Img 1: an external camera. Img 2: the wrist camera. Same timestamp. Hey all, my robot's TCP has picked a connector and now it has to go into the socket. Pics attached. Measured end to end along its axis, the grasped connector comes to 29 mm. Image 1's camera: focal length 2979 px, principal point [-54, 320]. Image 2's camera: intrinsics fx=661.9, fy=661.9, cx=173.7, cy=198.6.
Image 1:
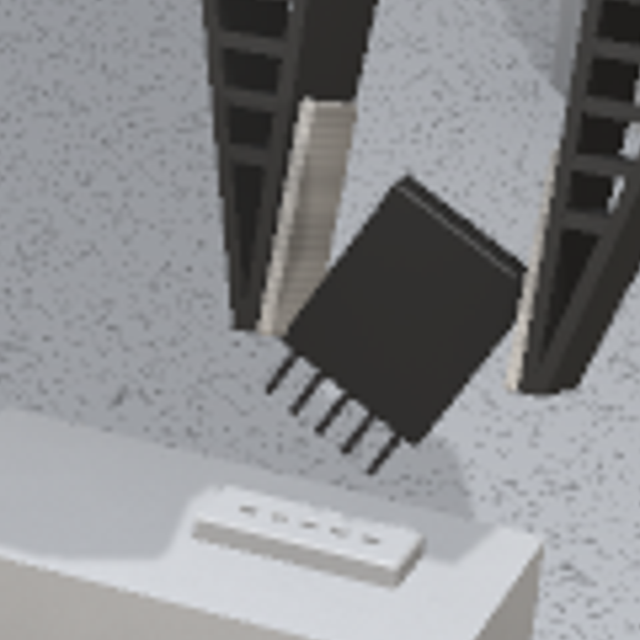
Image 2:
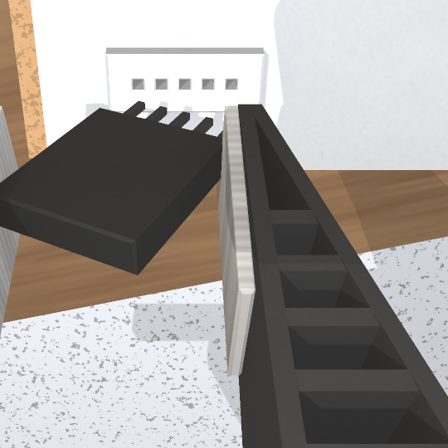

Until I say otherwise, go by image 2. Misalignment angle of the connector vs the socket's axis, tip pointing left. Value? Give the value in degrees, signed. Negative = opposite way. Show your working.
Tip at [186, 115]
20 mm back along its center line: [105, 190]
If it were straight, that would be at [189, 192]
The difference has a component of 84.5 px left
At about 8.94 px/mm, that's 84.5 / 8.94 = 9.5 mm
Its rear end leans asin(9.5 / 20) = 28° that way, so its tip points right
=> -28
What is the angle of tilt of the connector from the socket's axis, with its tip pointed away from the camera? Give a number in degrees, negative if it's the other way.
-2
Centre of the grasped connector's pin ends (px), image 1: [318, 432]
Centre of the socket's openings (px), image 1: [309, 523]
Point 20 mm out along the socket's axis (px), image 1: [327, 356]
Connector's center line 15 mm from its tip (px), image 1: [396, 330]
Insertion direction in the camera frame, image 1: [-0.05, 0.92, 0.38]
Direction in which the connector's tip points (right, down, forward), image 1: [-0.49, 0.73, 0.47]
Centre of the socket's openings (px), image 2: [184, 84]
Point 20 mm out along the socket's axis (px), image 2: [187, 146]
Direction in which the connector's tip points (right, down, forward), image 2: [0.47, -0.51, 0.72]
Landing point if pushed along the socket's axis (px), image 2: [185, 84]
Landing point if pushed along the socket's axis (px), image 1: [309, 523]
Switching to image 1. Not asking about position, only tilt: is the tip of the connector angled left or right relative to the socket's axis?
Left
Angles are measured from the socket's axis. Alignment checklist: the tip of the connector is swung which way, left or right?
left
